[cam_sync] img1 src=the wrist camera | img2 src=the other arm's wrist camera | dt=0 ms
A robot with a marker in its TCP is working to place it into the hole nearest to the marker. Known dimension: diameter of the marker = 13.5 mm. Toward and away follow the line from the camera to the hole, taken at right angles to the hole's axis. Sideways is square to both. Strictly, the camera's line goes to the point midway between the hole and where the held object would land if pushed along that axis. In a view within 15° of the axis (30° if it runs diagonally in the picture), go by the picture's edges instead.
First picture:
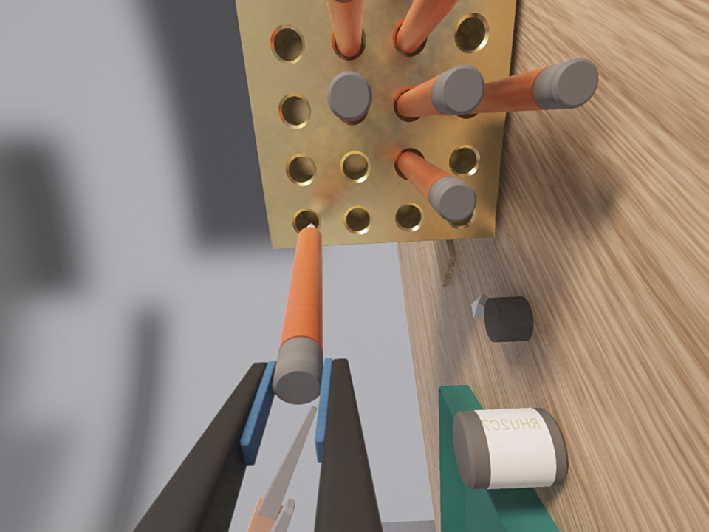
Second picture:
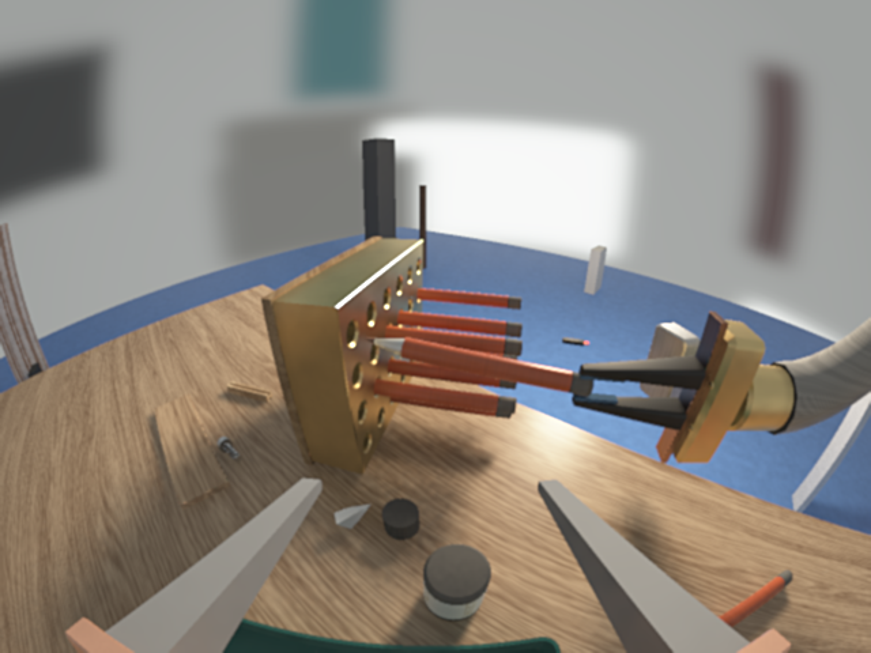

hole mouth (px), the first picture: (306, 223)
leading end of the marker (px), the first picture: (311, 224)
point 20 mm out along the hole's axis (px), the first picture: (302, 231)
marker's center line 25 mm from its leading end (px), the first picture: (310, 237)
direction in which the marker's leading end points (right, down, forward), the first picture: [-0.09, -0.41, 0.91]
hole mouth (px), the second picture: (352, 333)
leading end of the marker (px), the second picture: (365, 339)
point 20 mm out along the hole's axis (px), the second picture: (380, 336)
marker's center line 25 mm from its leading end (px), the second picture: (401, 347)
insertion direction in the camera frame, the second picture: [-0.98, -0.10, 0.19]
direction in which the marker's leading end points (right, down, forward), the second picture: [-0.96, -0.19, 0.19]
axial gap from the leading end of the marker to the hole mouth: 9 mm
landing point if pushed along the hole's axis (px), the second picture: (354, 337)
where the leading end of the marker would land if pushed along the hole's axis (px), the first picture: (312, 220)
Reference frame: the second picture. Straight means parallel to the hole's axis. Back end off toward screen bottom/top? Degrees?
Toward screen bottom, 5°
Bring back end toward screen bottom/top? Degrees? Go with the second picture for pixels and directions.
Toward screen top, 5°
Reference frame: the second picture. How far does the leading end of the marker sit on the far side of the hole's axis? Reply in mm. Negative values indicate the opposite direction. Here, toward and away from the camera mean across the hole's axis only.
3
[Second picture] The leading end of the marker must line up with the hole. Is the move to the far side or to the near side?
near side
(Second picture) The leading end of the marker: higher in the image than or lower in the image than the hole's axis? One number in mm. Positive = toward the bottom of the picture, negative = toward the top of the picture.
3
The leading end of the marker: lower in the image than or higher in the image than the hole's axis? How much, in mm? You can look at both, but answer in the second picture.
3 mm lower
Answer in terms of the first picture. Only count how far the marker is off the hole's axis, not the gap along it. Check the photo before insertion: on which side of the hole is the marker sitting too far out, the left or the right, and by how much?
The right, 3 mm
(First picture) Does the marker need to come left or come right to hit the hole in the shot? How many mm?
Left, 3 mm
